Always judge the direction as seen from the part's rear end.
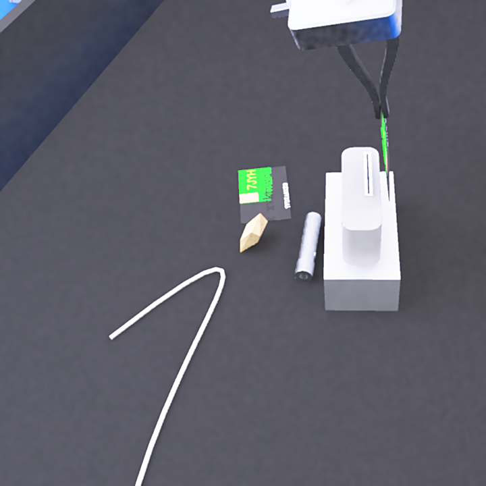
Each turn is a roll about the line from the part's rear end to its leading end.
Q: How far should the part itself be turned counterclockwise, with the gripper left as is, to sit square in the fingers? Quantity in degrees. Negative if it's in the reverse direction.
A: 0.2
